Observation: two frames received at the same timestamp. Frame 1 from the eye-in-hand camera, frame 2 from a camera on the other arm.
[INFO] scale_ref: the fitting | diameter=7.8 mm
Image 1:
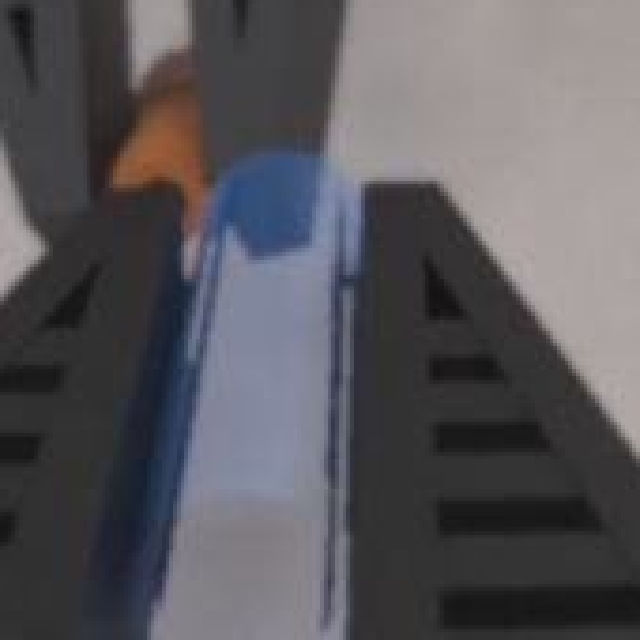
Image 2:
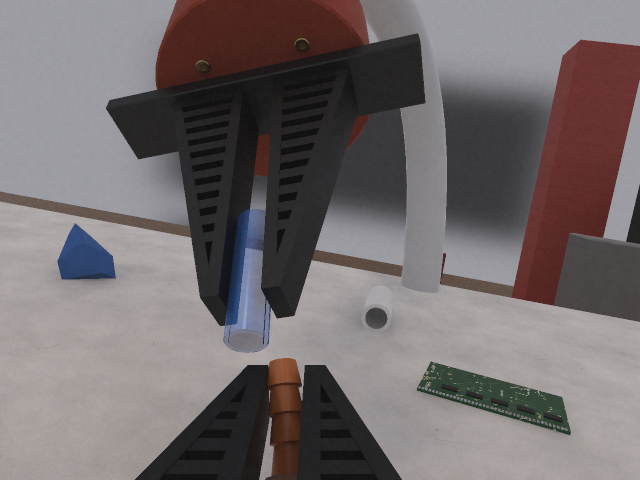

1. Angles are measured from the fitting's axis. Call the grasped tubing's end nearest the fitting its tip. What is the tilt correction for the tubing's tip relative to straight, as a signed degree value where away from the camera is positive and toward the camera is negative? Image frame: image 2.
+12°
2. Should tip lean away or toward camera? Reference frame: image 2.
away
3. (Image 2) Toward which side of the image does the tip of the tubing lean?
Left
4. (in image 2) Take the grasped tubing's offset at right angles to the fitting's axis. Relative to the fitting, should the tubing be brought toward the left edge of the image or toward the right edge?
It should be brought toward the right edge.
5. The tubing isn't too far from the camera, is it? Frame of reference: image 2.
Yes, it is.
